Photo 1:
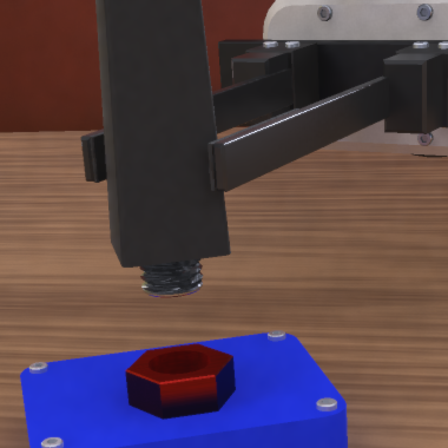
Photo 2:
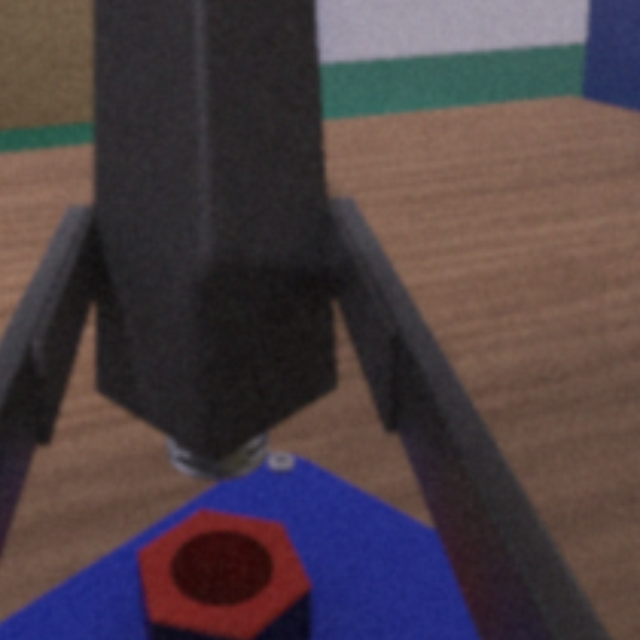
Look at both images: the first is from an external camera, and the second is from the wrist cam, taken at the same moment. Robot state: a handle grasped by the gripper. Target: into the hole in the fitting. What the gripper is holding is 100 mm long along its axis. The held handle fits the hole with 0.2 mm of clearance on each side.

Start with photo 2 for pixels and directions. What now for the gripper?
It's lined up and straight, so slide it straight in.
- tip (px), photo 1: (172, 288)
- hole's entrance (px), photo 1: (179, 362)
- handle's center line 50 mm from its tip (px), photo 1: (154, 86)
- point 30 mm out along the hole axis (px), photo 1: (169, 250)
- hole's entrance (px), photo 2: (221, 566)
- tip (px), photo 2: (218, 451)
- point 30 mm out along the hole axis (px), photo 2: (216, 391)
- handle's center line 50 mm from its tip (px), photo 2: (208, 128)
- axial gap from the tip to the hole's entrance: 20.1 mm
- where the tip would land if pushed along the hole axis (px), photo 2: (221, 566)
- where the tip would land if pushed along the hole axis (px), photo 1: (179, 362)
